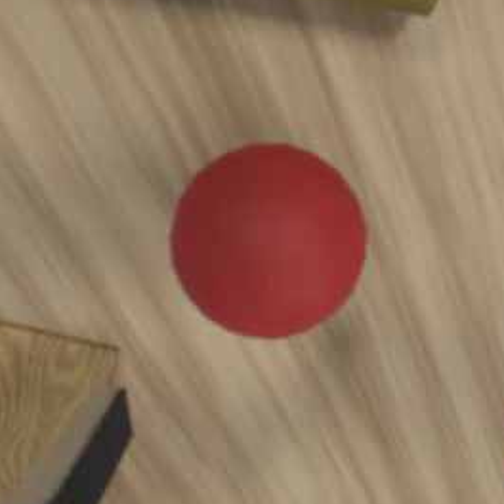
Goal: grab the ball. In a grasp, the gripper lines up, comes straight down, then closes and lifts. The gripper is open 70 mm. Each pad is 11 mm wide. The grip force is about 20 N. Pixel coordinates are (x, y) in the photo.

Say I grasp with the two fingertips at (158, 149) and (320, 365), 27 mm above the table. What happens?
It's held firmly, and lifts cleanly.
